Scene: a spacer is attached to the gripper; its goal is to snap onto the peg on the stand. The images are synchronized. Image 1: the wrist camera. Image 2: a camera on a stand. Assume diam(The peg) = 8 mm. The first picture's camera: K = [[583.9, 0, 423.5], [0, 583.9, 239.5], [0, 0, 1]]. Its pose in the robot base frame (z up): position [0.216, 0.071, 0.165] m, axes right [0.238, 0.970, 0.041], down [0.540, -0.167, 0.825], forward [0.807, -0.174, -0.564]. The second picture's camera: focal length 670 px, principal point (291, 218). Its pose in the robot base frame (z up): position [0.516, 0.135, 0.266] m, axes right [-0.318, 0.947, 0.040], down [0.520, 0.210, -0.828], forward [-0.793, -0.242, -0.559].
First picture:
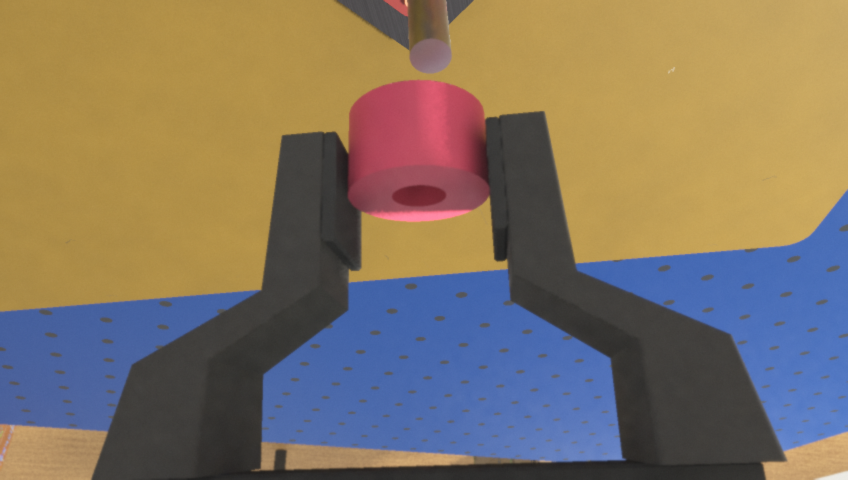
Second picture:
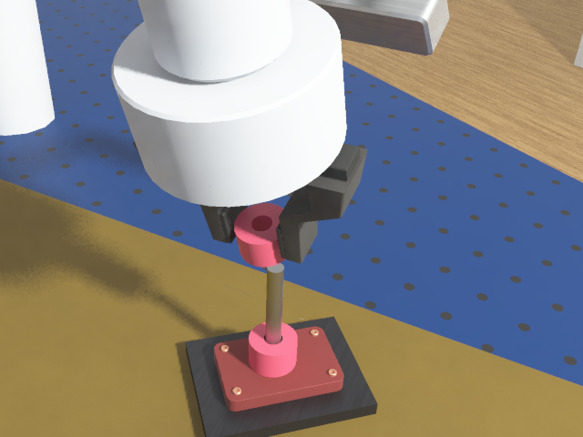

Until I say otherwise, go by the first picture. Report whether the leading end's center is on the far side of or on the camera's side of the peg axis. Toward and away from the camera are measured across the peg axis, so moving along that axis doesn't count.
Far side

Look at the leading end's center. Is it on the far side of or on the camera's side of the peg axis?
Far side

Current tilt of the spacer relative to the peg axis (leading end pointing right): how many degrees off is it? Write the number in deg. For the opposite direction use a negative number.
1.1

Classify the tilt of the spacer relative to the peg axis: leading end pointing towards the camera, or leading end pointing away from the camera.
Towards

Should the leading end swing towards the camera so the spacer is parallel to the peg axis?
No

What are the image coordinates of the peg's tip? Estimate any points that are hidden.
(430, 56)

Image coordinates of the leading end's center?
(416, 118)

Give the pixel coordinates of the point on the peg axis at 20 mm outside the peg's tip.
(436, 133)

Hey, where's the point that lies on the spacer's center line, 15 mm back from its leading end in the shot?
(419, 194)

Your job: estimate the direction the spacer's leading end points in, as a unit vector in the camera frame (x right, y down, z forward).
[-0.03, -0.95, 0.32]

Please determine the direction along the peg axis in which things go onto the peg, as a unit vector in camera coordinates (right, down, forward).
[-0.04, -0.82, 0.56]

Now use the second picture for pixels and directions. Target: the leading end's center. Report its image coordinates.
(266, 246)

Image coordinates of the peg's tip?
(275, 267)

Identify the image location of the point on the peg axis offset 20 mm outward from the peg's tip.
(276, 232)

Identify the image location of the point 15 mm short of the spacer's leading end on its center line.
(261, 223)

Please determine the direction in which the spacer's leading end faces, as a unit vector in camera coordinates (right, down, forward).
[0.11, 0.68, 0.73]

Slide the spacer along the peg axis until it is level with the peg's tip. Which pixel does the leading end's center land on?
(266, 268)

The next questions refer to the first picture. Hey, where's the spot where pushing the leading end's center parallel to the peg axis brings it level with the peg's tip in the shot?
(414, 71)

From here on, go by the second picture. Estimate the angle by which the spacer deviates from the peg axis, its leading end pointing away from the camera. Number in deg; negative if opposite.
12.9

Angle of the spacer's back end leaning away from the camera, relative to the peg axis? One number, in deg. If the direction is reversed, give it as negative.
-12.9
